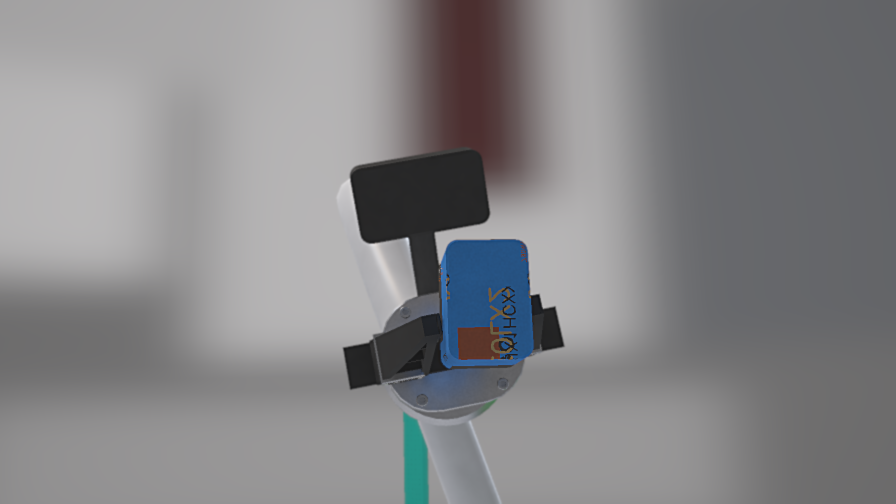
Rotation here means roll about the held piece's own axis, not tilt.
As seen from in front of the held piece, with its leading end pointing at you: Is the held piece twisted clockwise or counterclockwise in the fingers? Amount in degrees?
9.7° clockwise
